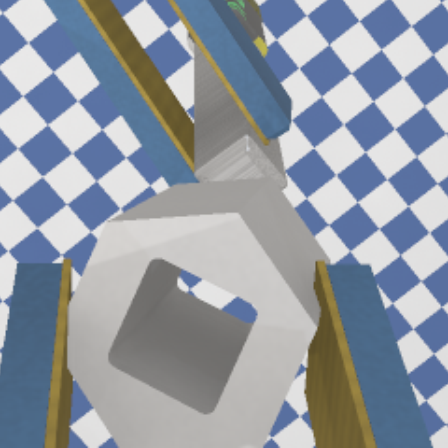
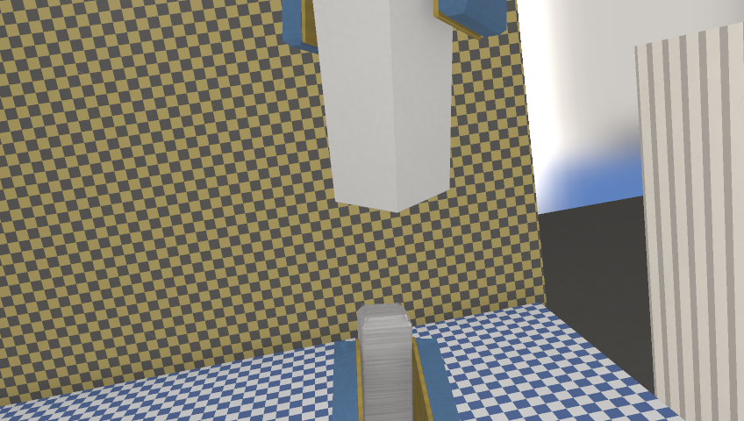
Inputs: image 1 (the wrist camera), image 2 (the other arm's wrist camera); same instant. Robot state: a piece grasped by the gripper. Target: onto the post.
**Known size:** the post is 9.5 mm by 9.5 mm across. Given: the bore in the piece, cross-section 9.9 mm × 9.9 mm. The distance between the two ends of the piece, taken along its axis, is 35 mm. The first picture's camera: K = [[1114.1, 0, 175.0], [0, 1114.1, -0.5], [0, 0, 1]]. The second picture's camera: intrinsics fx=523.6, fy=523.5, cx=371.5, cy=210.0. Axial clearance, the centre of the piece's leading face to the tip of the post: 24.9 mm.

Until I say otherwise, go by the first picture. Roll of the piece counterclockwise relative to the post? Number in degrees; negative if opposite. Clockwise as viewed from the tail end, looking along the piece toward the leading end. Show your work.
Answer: Across its leading end, its midline runs from (155, 228) to (310, 305)
Matched to the post, that would run from (181, 195) to (282, 338)
So it's rolled about 29° counterclockwise
Final answer: +29
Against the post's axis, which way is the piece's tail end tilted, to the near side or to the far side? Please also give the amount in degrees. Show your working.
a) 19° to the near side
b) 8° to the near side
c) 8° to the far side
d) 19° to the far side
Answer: Leading end at (231, 266)
30 mm back along its center line: (190, 323)
If it were straight, that would be at (243, 433)
The difference has a component of 100.6 px to the near side
At about 10.1 px/mm, that's 100.6 / 10.1 = 10.0 mm
Its tail end leans asin(10.0 / 30) = 19° that way, so its leading end points to the far side
Final answer: a
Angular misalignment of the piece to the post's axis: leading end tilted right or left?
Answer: Right
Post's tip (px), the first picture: (241, 184)
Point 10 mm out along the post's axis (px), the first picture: (244, 216)
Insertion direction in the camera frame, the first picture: [0.02, -0.25, 0.97]
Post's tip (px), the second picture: (383, 309)
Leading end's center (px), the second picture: (388, 181)
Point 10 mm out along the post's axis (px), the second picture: (382, 259)
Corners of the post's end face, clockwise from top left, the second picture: (361, 303), (400, 301), (407, 316), (365, 318)
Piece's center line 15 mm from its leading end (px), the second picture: (384, 100)
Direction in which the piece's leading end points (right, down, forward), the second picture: [0.06, 0.85, 0.52]
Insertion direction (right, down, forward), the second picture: [0.02, 0.98, 0.19]
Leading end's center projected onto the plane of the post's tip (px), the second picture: (390, 313)
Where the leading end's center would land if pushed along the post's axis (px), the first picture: (225, 177)
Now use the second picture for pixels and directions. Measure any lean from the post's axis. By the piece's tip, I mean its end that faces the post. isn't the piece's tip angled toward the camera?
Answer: no
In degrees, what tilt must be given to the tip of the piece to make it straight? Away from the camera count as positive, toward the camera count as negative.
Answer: -21°
